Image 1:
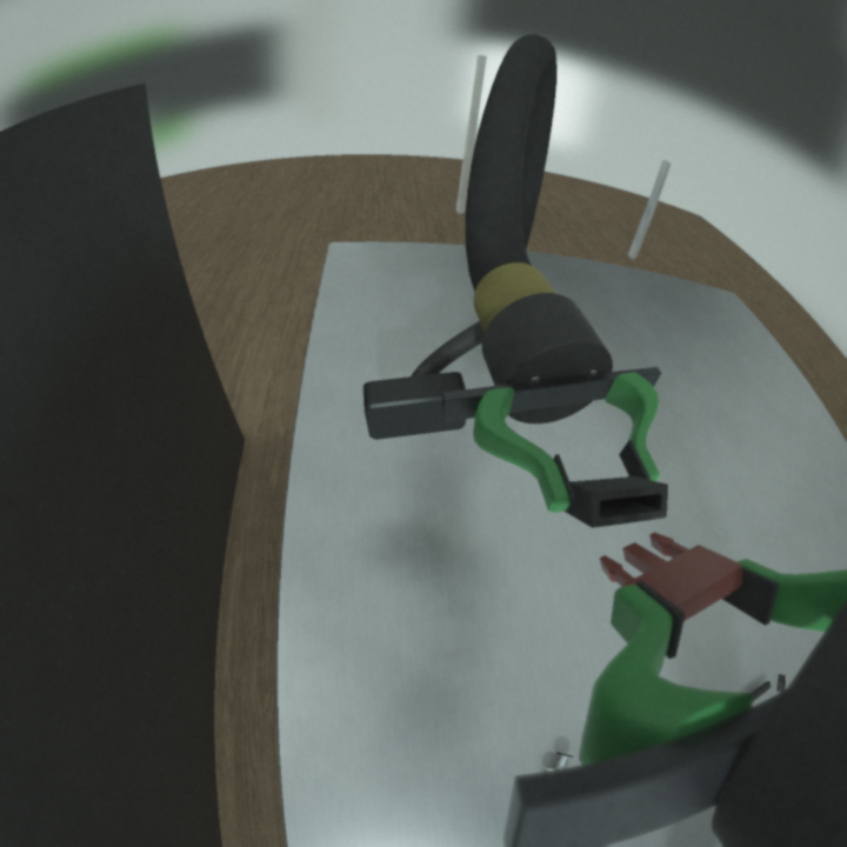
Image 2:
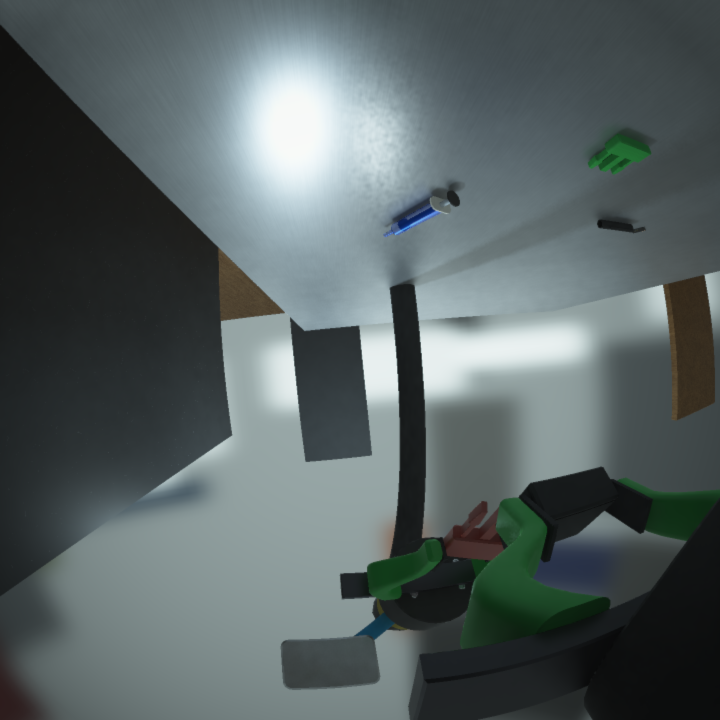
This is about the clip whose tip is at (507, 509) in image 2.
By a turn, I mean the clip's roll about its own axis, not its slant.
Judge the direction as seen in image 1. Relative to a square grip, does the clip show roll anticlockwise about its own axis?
Yes
